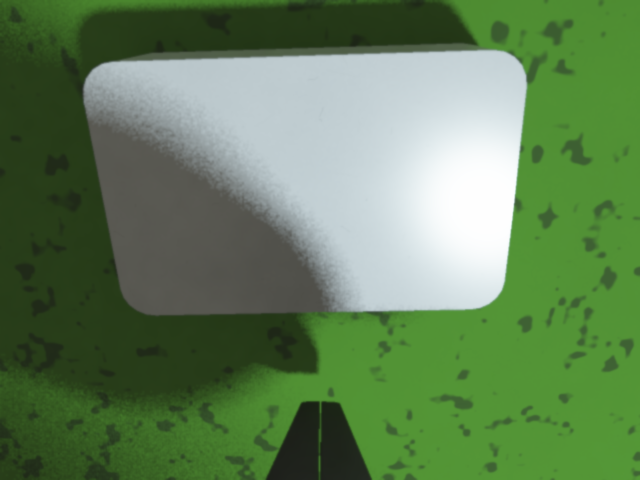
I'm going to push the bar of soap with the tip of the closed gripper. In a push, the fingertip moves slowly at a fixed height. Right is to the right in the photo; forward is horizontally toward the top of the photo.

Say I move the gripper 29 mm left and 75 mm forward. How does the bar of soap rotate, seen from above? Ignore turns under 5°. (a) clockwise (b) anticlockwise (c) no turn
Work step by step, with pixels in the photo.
The push goes from (320, 410) to (193, 148).
In the photo, it goes mostly up.
The center of mass is at (309, 179). Projected to the push's height, it's at (308, 183).
The push's line passes left of the center of mass.
Pushing up, left of the center of mass, turns it clockwise.
Answer: a

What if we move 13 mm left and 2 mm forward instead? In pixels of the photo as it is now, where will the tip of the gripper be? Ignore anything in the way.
(275, 403)
